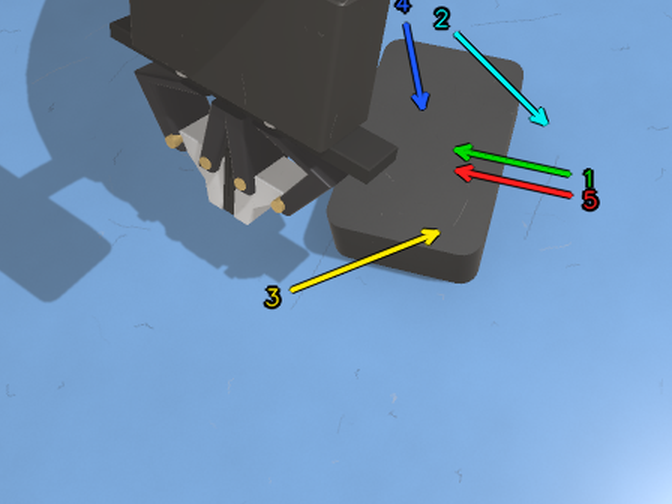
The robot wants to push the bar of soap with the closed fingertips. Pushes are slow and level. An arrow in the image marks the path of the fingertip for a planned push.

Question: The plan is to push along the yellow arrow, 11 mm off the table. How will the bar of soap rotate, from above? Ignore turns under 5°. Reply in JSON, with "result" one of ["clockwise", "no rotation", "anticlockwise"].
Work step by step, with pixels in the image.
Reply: The push goes from (292, 289) to (436, 232).
In the image, it goes mostly right.
The center of mass is at (430, 156).
The push's line passes below the center of mass.
Pushing right, below the center of mass, turns it counterclockwise.
Answer: {"result": "anticlockwise"}
